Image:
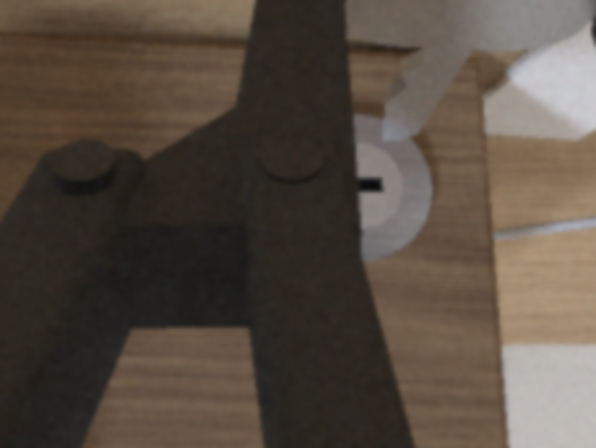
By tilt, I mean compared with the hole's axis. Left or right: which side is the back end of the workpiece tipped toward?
Left
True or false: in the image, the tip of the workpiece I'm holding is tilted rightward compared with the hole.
True
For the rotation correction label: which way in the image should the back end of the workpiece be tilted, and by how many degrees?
Right, 2°
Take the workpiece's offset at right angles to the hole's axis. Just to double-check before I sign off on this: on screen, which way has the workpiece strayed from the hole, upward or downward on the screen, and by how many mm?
Upward, 1.9 mm
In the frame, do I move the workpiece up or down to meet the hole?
down
